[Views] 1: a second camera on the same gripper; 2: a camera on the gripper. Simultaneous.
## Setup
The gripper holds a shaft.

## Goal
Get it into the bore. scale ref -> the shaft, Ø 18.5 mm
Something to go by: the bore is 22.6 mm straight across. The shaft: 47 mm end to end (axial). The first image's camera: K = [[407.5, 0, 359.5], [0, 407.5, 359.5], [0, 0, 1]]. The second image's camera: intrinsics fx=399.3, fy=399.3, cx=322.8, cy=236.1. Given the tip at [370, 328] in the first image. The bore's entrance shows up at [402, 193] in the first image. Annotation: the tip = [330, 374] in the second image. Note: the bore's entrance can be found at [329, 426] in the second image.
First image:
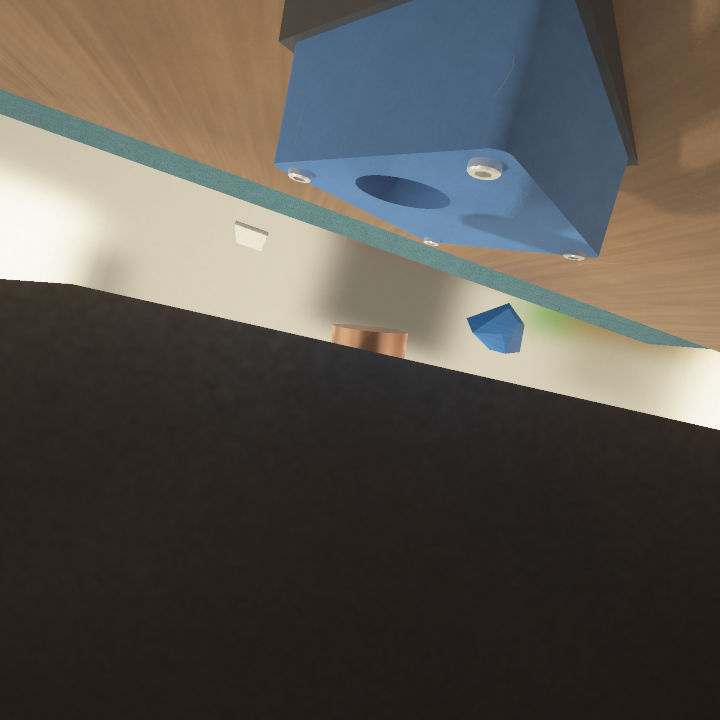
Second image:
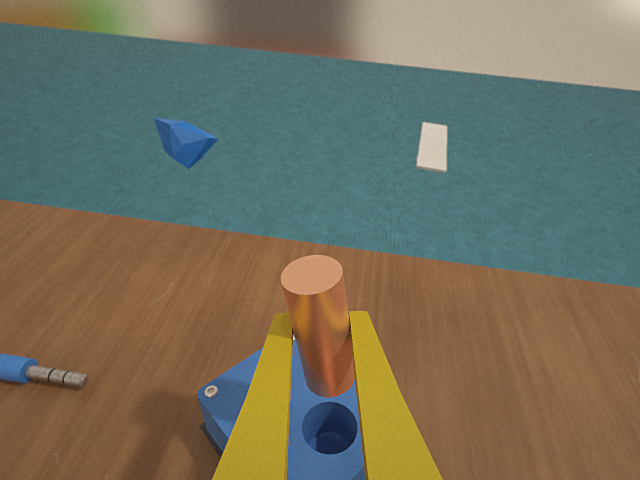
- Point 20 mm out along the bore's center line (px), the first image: [382, 278]
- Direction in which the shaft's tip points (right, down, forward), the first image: [0.10, -0.98, -0.15]
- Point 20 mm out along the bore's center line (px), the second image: [329, 396]
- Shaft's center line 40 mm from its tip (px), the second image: [314, 291]
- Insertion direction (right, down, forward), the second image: [0.01, 0.84, 0.55]
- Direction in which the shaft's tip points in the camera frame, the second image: [0.13, 0.83, 0.55]
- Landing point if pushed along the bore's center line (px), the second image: [330, 426]
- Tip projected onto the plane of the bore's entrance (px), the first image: [401, 193]
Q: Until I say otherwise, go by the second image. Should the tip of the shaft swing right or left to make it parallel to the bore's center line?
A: Left
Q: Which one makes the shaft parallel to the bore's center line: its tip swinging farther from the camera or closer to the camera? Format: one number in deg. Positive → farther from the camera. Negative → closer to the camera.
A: 0
